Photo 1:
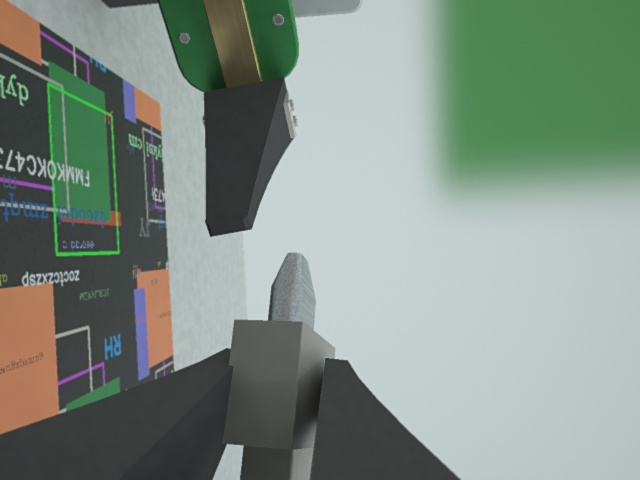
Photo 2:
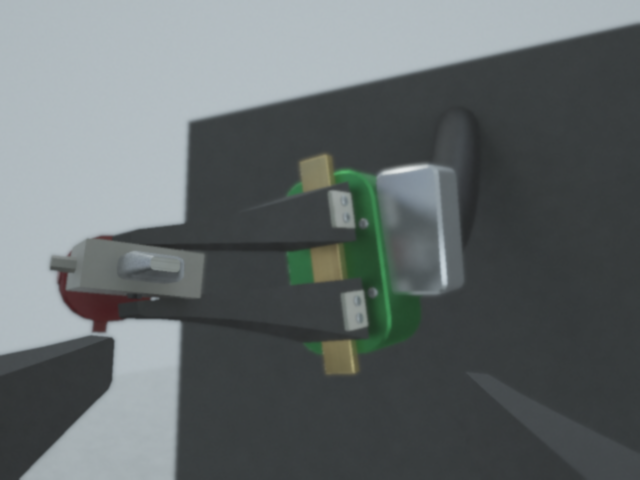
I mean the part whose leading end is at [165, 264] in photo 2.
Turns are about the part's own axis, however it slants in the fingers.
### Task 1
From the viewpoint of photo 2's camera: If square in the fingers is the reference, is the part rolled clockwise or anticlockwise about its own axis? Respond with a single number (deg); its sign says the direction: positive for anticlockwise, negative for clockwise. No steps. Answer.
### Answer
-11
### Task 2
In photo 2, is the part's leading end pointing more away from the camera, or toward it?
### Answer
Toward
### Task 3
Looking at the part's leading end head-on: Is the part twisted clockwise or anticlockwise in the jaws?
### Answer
Clockwise
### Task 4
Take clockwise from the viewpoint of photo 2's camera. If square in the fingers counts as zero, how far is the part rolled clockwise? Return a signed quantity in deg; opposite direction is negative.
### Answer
11
